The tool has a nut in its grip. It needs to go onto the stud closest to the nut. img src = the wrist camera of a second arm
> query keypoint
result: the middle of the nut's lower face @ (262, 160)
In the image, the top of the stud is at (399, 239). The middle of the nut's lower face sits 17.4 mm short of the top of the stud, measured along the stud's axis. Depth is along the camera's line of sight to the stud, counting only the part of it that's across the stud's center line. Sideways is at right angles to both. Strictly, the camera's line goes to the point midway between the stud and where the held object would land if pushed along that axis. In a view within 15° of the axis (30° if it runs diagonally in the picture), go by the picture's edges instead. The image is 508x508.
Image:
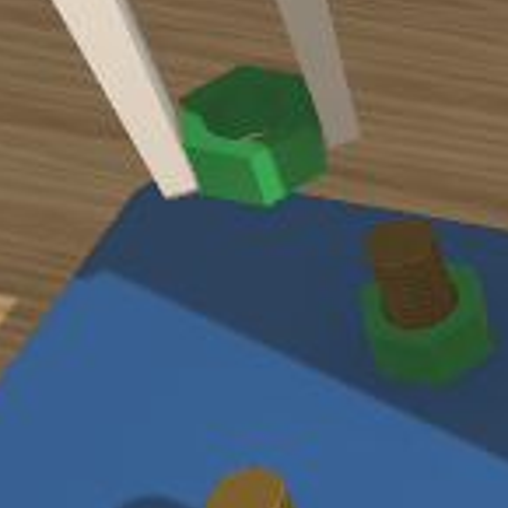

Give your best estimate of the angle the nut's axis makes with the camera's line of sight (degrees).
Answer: 50.0
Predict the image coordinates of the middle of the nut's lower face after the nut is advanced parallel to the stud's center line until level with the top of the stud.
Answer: (300, 254)
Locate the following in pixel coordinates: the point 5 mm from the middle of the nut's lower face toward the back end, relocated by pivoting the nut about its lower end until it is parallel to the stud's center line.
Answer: (251, 131)
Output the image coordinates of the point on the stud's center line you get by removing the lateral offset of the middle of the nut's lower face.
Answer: (366, 145)
